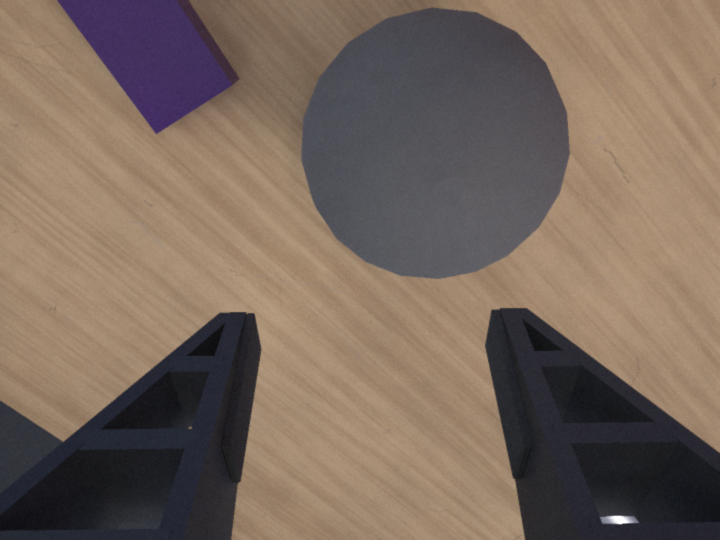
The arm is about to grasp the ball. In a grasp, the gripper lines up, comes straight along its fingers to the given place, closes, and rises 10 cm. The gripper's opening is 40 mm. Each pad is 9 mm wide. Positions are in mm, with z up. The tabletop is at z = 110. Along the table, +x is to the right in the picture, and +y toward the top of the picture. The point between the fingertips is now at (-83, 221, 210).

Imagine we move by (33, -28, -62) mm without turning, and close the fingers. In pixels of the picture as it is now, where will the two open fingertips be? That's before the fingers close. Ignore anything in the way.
(414, 299) and (553, 296)

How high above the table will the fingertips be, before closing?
38 mm

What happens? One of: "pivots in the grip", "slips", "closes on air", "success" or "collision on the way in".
closes on air
